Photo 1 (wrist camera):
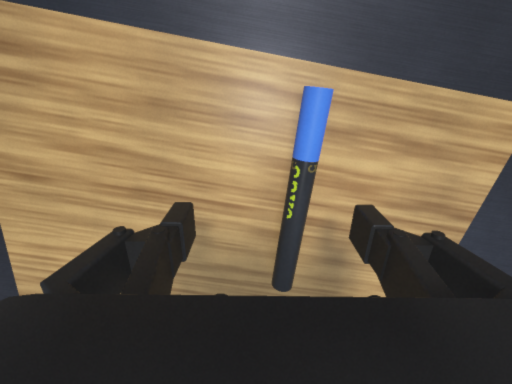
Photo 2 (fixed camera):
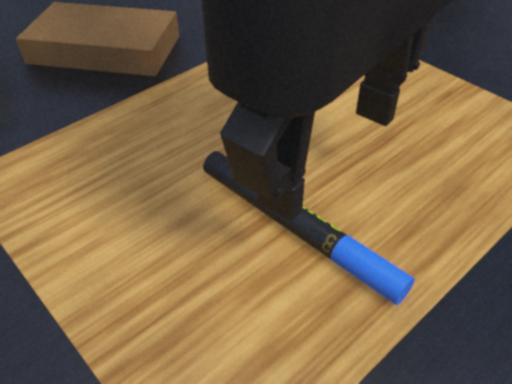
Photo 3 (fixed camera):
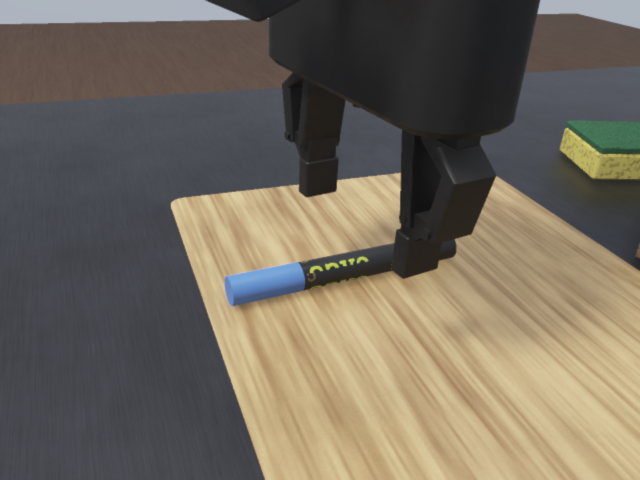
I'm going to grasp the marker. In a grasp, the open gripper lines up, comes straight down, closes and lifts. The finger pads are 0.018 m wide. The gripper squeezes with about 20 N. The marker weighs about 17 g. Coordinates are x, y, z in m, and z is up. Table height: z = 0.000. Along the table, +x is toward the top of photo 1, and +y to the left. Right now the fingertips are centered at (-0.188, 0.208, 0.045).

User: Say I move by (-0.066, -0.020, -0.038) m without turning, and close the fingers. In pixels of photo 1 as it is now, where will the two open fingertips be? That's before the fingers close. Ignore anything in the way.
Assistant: (241, 271) and (347, 272)

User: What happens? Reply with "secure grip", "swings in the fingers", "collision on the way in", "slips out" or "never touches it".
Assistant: secure grip
